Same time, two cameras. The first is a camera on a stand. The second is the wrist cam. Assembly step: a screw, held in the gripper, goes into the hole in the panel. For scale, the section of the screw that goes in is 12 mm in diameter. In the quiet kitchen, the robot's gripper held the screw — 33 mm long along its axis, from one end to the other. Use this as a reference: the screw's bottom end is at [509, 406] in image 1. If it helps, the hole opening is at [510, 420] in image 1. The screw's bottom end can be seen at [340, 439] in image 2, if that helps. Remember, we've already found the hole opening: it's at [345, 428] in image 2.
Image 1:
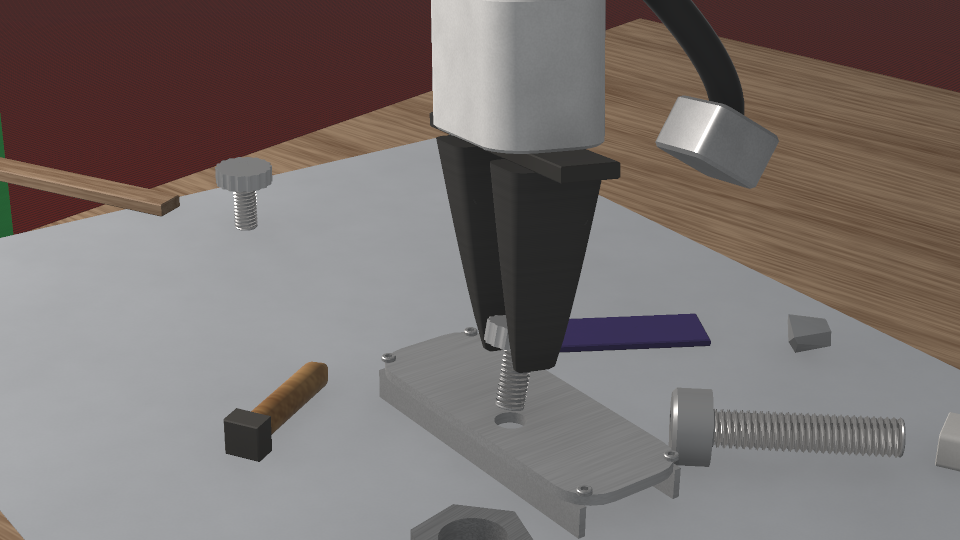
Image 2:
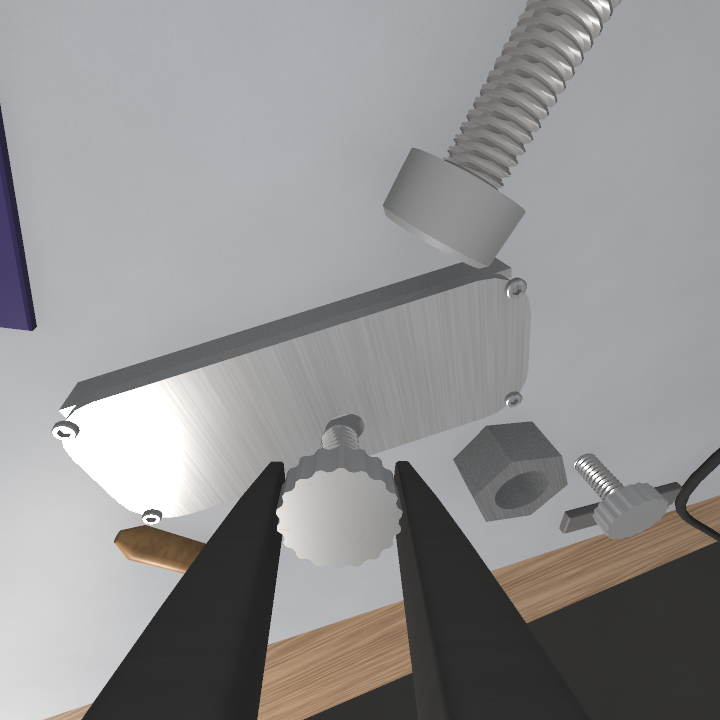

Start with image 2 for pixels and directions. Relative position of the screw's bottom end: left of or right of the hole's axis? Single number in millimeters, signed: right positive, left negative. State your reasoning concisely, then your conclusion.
Tip at [340, 439], hole at [345, 428]
Gap along the axis ≈ 4.7 mm
Pushed straight in, it lands at [337, 429]
Its miss has a component of 7.3 px left
Scale that way ≈ 3.12 px/mm
Offset = 7.3 / 3.12 = 2.3 mm
Answer: -2.3
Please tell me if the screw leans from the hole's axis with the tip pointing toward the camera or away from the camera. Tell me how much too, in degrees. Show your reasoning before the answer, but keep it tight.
If it were straight, the screw would be seen about 47° from end-on
It's seen about 33° from end-on
Its back end leans 47 - 33 = 14° toward the camera, so its tip points away from the camera
Answer: 14° away
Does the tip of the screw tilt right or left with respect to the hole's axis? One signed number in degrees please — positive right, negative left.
7
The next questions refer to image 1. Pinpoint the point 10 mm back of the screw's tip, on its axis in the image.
[513, 382]
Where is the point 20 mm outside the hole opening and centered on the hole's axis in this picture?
[511, 375]
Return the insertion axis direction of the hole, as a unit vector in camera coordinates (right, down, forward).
[-0.02, 0.91, 0.41]
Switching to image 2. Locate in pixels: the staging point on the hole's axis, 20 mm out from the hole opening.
[357, 479]
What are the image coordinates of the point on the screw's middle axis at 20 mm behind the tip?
[339, 482]
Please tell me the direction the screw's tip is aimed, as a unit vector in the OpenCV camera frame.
[-0.03, -0.34, 0.94]
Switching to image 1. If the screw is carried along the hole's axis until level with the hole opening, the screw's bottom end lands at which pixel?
[509, 417]
